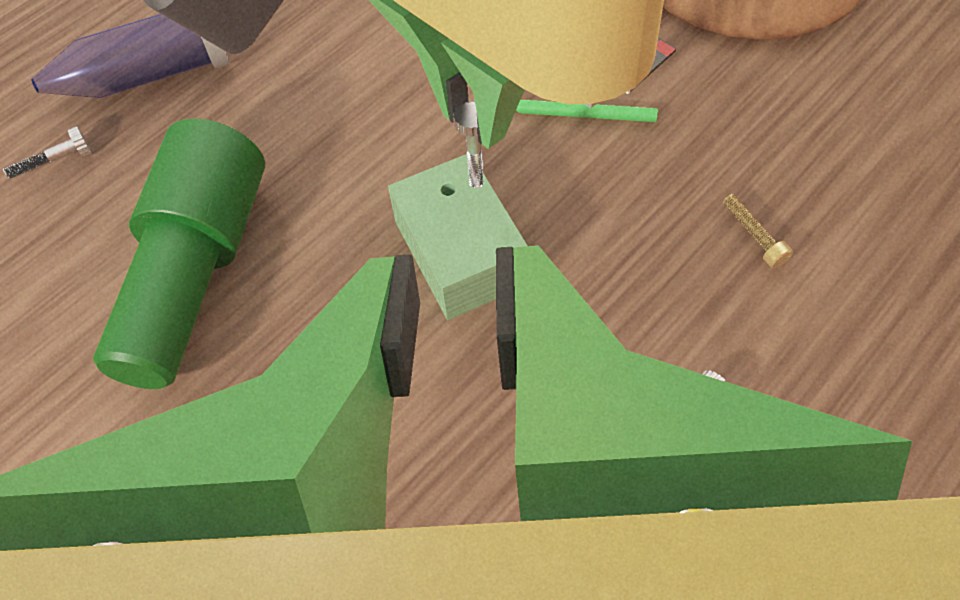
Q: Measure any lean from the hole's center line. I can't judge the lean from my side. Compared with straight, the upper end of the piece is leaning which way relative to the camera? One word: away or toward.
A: away
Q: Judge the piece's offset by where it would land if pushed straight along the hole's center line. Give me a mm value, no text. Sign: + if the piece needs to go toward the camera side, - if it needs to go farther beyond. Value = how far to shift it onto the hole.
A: -2
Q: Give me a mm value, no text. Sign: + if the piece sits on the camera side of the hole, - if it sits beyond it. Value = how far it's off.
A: 2
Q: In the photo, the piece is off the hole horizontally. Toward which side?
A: The right side
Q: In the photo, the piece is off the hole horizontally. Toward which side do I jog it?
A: The left side
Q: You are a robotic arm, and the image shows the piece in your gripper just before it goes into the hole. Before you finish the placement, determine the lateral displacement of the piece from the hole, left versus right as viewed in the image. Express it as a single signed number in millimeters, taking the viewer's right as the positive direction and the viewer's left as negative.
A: +10 mm
